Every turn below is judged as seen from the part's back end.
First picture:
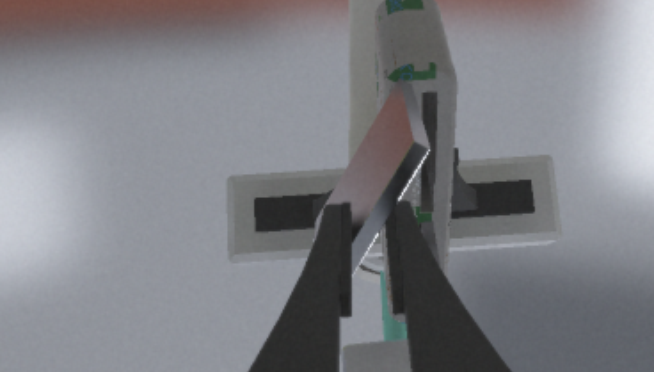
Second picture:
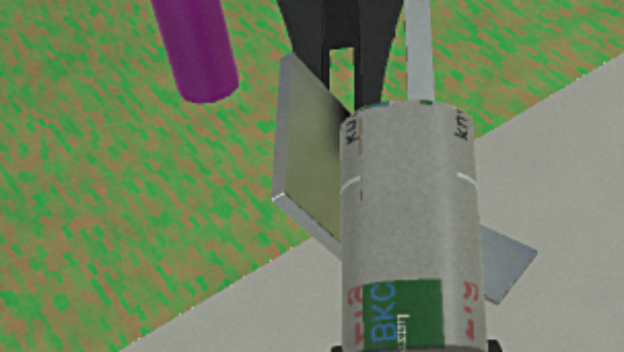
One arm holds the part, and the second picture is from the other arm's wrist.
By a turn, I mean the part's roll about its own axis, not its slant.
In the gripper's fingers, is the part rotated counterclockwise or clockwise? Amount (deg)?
32° clockwise
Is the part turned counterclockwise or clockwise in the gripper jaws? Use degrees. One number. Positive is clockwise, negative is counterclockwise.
32
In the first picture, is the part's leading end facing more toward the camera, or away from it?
Away
